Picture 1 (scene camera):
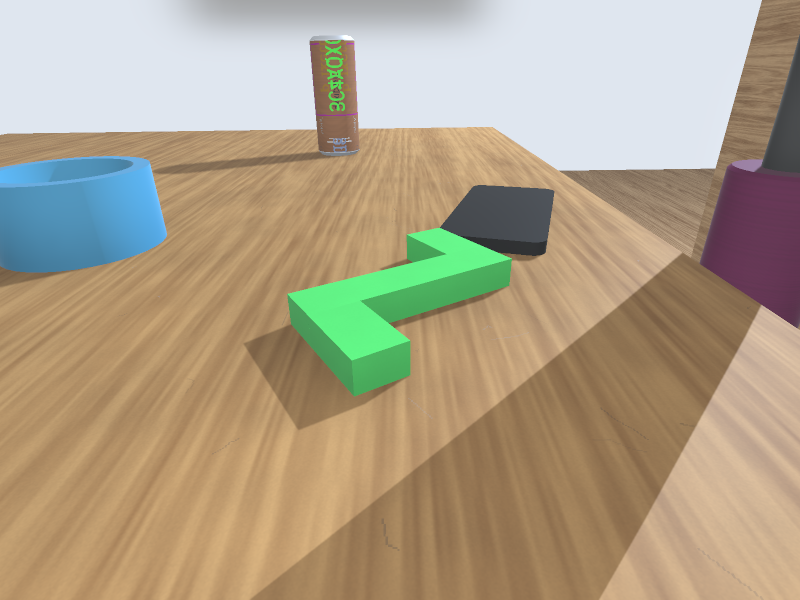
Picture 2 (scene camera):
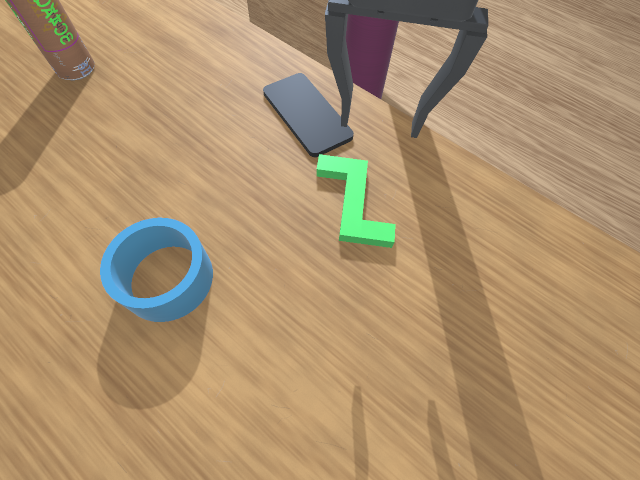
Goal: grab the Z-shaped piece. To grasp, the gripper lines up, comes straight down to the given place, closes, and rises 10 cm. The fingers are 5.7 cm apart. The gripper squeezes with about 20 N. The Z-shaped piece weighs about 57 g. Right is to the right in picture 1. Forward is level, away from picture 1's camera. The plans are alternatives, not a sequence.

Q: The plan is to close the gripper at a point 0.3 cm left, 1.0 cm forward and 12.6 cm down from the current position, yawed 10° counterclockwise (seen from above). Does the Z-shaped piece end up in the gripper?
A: Yes.

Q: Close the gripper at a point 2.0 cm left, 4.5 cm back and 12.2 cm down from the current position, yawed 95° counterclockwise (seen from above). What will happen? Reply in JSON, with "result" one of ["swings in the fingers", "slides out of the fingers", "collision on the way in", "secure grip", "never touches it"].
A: {"result": "secure grip"}

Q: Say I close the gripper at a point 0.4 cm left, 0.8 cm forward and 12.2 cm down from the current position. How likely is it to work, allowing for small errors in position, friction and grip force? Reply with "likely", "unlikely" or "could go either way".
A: likely

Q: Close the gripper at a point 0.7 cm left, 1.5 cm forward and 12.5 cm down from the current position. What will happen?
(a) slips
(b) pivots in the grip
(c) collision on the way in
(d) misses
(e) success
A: e

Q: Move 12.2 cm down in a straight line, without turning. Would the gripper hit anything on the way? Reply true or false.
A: false

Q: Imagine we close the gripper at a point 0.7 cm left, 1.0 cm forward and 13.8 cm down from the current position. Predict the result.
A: A finger hits the table on the way in.

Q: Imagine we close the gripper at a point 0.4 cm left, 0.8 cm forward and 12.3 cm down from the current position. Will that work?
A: Yes.

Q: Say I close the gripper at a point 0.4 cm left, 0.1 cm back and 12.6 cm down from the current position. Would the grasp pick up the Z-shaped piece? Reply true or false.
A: true

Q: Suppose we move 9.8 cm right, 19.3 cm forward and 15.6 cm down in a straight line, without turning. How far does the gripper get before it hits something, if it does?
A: About 21.4 cm
